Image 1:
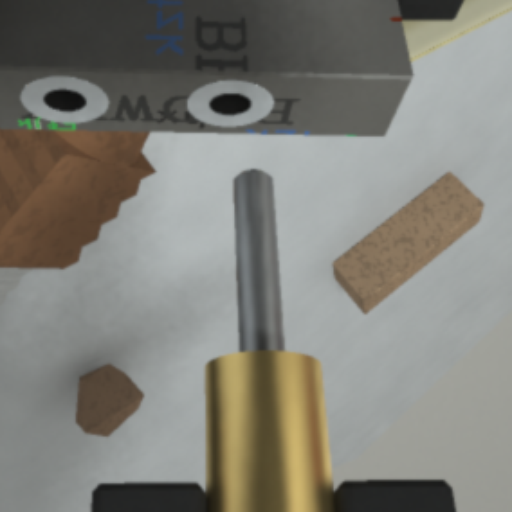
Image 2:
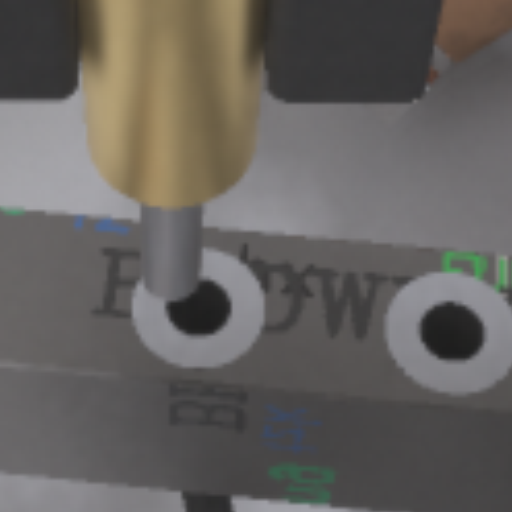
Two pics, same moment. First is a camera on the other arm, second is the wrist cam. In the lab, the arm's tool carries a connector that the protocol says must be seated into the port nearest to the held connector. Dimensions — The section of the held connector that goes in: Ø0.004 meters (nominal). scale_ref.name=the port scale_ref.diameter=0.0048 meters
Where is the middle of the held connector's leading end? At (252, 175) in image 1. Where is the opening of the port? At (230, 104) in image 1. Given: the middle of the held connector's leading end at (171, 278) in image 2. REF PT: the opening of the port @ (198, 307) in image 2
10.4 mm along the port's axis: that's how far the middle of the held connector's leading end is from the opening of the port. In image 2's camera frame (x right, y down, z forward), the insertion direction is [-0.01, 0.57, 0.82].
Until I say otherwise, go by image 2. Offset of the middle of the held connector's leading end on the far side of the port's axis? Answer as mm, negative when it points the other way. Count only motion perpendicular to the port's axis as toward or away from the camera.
-3.1

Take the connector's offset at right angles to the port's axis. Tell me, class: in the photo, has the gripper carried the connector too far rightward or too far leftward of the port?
It has carried it too far leftward.
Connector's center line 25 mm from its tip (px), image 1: (267, 460)
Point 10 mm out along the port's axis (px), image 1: (233, 186)
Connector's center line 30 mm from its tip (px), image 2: (172, 12)
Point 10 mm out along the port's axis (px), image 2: (200, 240)
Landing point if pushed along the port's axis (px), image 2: (170, 345)
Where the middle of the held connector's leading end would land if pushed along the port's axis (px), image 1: (248, 88)
